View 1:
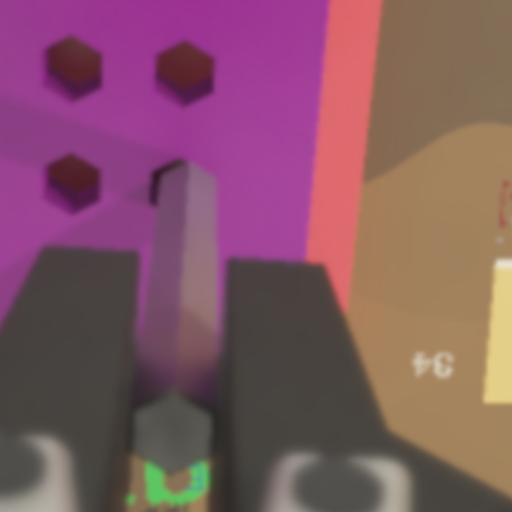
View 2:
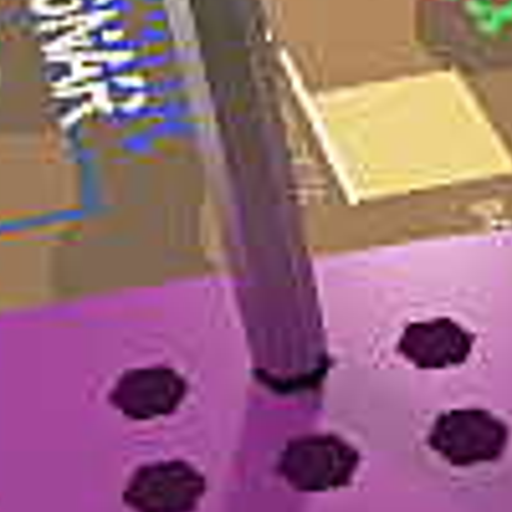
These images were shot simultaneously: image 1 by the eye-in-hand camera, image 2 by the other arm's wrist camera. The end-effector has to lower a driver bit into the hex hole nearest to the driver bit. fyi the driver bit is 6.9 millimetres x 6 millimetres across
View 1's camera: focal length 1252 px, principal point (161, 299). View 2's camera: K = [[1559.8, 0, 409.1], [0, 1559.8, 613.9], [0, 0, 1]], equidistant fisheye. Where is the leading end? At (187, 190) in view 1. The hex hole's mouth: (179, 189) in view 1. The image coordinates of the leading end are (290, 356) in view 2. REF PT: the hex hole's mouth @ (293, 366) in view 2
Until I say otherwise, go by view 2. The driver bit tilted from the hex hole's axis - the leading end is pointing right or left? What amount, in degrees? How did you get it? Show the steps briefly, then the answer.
Leading end at (290, 356)
30 mm back along its center line: (230, 82)
If it were straight, that would be at (266, 75)
The difference has a component of 36.7 px left
At about 12.94 px/mm, that's 36.7 / 12.94 = 2.8 mm
Its rear end leans asin(2.8 / 30) = 5° that way, so its leading end points right
=> 5° right
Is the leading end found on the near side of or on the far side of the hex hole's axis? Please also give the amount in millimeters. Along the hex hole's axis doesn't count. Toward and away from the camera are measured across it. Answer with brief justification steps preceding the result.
View 2: leading end at (290, 356), hex hole at (293, 366)
View 1: leading end at (187, 190), hex hole at (179, 189)
Let g be the gap along the axis, d the offset away from view 2's camera, and s the offset to the right in view 2
s ≈ -0.2 mm
In view 2 it looks 1.0 mm out along the axis: 0.73 g + 0.68 d = 1.0
In view 1 it looks 1.0 mm across the axis (right is positive): 1.0 d - 0.08 s = 1.0
Solving: g = 0.5 mm, d = 1.0 mm
=> 1.0 mm to the far side
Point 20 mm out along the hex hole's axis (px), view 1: (172, 265)
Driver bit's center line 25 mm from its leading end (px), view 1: (182, 267)
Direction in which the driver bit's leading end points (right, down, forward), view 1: [0.04, -0.36, 0.93]
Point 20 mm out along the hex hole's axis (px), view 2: (278, 189)
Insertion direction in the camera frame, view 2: [0.01, 0.61, 0.79]
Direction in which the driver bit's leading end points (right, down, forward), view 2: [0.10, 0.59, 0.80]
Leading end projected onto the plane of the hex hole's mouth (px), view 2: (290, 359)
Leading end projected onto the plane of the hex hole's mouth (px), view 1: (187, 189)
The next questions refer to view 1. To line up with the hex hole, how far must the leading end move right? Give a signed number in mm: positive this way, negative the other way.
-1.0
